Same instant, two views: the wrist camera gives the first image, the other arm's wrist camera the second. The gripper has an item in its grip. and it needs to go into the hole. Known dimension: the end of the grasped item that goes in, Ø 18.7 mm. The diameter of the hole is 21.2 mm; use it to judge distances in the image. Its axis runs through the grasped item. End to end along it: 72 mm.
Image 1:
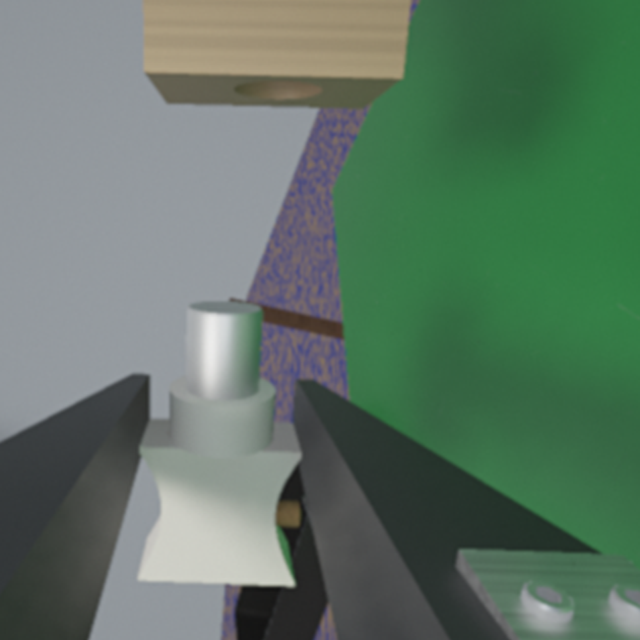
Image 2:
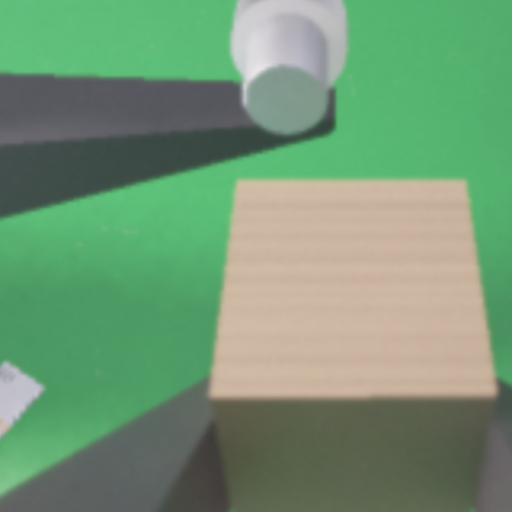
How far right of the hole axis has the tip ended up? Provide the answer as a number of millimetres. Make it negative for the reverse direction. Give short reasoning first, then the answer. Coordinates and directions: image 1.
Tip at (225, 307), hole at (277, 90)
Gap along the axis ≈ 51.5 mm
Pushed straight in, it lands at (232, 79)
Its miss has a component of 45.7 px left
Scale that way ≈ 4.31 px/mm
Offset = 45.7 / 4.31 = 10.6 mm
Answer: -10.6

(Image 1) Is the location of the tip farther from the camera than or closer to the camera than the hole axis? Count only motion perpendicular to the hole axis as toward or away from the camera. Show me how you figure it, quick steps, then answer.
Image 1: tip at (225, 307), hole at (277, 90)
Image 2: tip at (285, 100), hole at (332, 304)
Let g be the gap along the axis, d the offset away from image 1's camera, and s the offset to the right in image 1
s ≈ -10.6 mm
In image 1 it looks 48.5 mm out along the axis: 0.98 g + 0.19 d + 0.01 s = 48.5
In image 2 it looks -10.8 mm across the axis (right is positive): 1.0 d = -10.8
Solving: g = 51.7 mm, d = -10.8 mm
Answer: Closer

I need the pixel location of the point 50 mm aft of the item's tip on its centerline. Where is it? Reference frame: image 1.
(219, 490)

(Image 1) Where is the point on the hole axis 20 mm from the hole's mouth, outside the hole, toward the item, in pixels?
(273, 177)

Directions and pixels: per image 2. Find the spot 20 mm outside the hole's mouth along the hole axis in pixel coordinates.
(333, 233)

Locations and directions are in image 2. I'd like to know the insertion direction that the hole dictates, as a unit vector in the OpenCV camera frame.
[0.01, 0.74, -0.67]

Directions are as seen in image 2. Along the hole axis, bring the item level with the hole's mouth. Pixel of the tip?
(272, 264)
